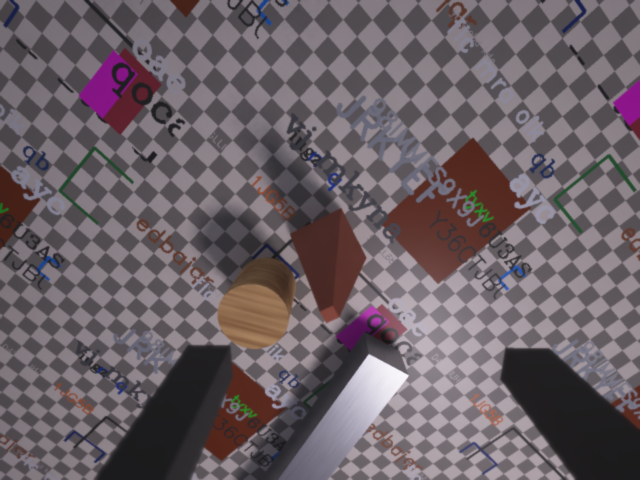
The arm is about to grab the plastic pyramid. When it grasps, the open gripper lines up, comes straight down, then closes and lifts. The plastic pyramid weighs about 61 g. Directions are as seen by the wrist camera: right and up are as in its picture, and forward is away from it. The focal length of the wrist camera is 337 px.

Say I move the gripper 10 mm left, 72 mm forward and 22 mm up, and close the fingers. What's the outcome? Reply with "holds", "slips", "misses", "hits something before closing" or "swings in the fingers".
misses

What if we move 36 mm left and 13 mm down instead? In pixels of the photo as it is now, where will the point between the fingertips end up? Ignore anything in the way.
(224, 410)

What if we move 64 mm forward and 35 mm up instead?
(346, 230)

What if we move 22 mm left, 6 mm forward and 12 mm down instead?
(280, 395)
